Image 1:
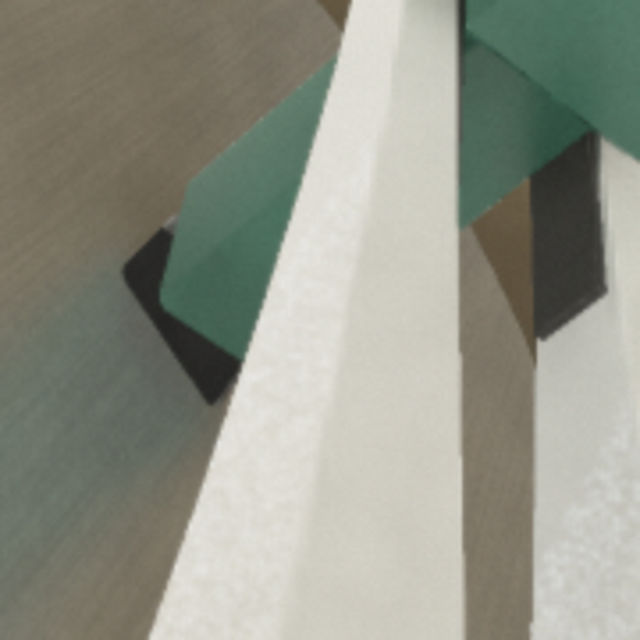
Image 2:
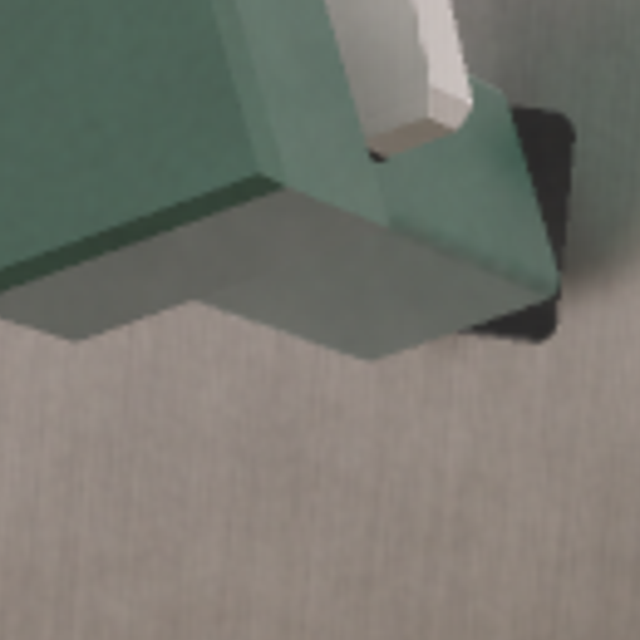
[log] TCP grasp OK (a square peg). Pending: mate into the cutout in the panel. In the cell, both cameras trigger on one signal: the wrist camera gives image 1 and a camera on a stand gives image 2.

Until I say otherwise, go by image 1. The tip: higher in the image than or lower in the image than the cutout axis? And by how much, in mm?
0.1 mm lower
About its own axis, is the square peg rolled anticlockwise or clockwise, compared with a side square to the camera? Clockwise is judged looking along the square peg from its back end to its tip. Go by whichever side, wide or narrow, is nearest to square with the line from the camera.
Anticlockwise
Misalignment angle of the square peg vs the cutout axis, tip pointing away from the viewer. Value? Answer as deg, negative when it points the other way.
13
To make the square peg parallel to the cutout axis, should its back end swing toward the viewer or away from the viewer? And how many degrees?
13° away
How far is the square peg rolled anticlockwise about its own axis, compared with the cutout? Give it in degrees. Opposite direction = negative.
27
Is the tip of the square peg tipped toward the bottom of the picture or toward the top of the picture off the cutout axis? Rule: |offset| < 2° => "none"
none
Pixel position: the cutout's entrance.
(195, 305)
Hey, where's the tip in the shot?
(232, 275)
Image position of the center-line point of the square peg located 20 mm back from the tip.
(379, 153)
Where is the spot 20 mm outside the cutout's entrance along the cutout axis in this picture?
(358, 163)
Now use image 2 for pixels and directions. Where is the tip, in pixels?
(428, 224)
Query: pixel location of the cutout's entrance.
(455, 216)
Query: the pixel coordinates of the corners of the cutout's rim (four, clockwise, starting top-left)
(356, 86), (577, 113), (555, 347), (336, 316)
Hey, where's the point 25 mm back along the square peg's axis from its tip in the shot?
(287, 165)
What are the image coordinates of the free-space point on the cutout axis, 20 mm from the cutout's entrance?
(336, 245)
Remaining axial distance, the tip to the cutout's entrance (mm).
4.3 mm
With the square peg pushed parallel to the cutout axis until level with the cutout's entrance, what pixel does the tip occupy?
(453, 218)
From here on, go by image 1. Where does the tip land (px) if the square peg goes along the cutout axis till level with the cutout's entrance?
(197, 306)
